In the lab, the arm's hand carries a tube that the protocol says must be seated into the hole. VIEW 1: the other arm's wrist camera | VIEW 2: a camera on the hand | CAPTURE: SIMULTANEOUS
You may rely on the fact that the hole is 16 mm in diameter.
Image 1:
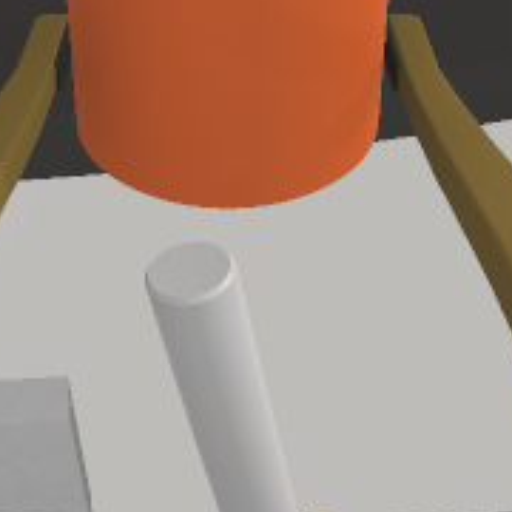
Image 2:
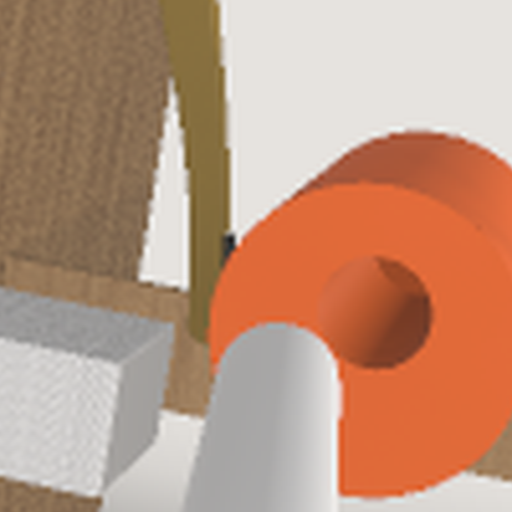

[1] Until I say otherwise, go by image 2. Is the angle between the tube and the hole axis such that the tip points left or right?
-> left
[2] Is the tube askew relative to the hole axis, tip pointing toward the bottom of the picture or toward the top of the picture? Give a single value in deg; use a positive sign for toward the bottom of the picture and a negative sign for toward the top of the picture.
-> 0
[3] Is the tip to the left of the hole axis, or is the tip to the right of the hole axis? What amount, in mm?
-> left, 7.4 mm
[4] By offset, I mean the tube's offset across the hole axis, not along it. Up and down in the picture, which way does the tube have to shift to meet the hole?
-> Up
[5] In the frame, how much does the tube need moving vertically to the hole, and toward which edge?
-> 2.3 mm, toward the top edge
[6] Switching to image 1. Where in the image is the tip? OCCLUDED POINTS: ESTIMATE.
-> x=189, y=268
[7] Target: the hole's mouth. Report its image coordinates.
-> x=235, y=130
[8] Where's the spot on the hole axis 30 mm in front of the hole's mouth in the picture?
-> x=234, y=277
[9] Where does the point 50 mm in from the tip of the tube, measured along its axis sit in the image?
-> x=239, y=447
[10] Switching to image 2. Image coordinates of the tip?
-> x=277, y=380
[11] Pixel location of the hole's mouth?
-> x=374, y=313
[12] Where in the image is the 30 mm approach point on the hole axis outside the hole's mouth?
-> x=337, y=365
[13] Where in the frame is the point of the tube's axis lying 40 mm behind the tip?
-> x=265, y=477
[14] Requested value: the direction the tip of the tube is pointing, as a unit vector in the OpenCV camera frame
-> [0.04, -0.14, 0.99]
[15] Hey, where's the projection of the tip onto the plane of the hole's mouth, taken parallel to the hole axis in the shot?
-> x=321, y=327
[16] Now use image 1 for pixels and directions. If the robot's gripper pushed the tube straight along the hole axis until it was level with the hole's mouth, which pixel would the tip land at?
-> x=185, y=121
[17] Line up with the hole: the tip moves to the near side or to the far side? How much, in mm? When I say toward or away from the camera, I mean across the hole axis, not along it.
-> near side, 2.5 mm
